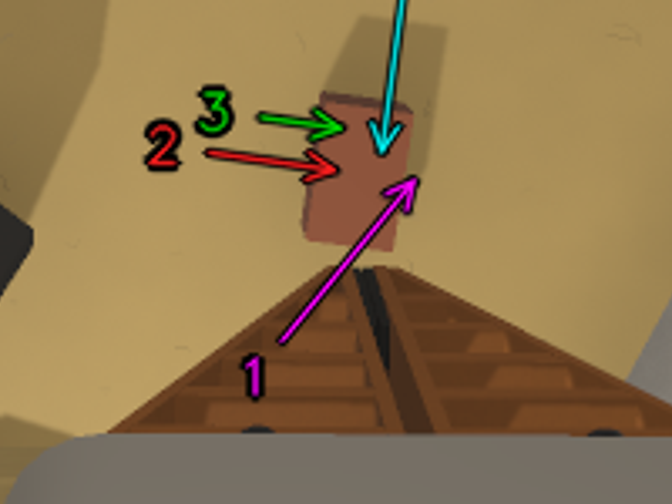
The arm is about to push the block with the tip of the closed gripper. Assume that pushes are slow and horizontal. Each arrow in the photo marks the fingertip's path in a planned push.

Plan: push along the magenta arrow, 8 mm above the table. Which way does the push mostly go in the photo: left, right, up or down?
up

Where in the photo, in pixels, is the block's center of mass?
(356, 170)

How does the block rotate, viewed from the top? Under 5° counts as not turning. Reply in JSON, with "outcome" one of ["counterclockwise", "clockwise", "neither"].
{"outcome": "counterclockwise"}
